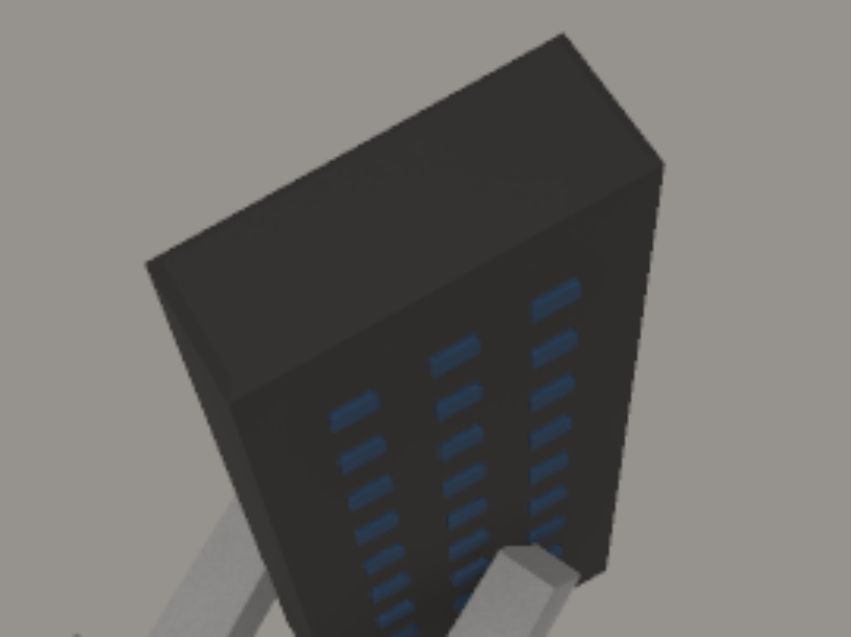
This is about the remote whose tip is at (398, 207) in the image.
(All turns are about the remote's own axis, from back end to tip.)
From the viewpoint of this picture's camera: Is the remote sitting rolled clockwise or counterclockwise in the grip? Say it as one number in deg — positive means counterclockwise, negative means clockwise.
-23
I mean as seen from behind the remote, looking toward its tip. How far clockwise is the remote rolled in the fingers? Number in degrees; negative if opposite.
-23
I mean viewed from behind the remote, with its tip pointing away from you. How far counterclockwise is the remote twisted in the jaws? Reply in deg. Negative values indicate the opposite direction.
23
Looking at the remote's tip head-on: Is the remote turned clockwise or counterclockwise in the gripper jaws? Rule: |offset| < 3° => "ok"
Clockwise
